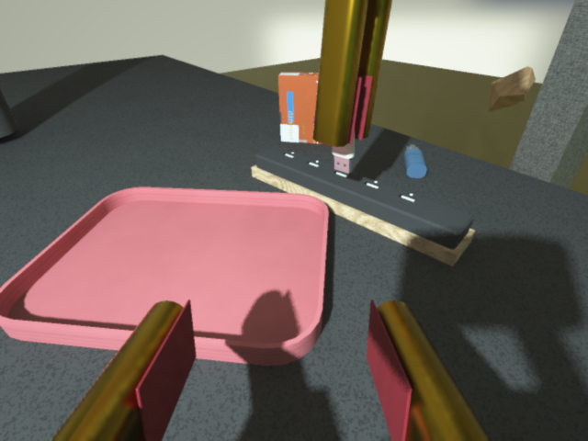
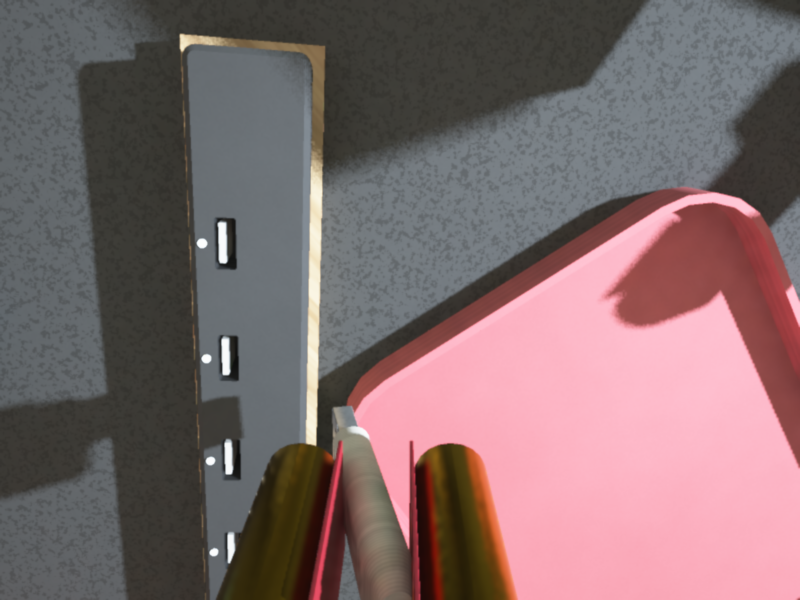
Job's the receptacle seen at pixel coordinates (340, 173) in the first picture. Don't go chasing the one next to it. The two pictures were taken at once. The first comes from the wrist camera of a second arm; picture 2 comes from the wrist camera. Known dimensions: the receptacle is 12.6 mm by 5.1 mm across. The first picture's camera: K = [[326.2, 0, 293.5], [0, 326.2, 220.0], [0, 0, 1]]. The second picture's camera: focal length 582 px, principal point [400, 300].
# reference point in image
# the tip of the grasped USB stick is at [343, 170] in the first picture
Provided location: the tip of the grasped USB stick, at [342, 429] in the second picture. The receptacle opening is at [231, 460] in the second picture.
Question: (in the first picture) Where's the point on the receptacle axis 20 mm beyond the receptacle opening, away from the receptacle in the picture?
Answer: [342, 150]
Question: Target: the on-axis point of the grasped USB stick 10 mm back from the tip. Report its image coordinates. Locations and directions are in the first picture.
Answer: [343, 157]
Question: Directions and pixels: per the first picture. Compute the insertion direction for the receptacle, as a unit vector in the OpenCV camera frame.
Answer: [0.02, 0.82, 0.57]
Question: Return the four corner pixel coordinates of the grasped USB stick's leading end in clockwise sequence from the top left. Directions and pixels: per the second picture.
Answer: [331, 407], [351, 405], [352, 450], [333, 453]
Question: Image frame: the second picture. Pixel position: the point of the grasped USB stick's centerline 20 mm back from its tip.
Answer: [357, 481]
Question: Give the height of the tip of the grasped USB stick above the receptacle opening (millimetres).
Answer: 20.6
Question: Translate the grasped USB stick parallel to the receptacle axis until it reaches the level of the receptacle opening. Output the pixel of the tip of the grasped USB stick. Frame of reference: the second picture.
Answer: [340, 389]
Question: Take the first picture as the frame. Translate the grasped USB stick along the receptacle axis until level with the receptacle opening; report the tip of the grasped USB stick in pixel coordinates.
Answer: [341, 195]
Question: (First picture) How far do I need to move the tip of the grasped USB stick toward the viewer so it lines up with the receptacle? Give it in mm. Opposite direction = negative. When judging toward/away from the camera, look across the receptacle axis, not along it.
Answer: -35.4
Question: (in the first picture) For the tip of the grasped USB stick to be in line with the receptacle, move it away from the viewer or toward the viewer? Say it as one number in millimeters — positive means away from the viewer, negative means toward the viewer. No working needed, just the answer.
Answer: 35.4
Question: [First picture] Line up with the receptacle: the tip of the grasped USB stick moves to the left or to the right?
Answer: left
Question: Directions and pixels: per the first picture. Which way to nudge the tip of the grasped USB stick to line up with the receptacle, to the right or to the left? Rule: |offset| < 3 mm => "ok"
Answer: ok
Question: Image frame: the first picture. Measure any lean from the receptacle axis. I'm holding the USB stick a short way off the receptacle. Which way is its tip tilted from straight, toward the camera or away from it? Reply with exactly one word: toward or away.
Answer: away
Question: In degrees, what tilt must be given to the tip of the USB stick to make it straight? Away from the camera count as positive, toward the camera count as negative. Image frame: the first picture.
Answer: -6°
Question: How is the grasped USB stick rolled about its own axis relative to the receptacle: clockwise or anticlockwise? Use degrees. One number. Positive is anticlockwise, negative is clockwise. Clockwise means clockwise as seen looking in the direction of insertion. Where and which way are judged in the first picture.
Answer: 4
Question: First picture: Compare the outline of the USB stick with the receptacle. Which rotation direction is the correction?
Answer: Clockwise
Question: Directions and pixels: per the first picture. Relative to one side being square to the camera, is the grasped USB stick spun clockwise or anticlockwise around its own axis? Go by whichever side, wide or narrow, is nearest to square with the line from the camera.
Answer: clockwise
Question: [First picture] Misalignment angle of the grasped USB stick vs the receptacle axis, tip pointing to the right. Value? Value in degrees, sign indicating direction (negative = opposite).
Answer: 4
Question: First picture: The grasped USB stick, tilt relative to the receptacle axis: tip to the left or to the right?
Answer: right
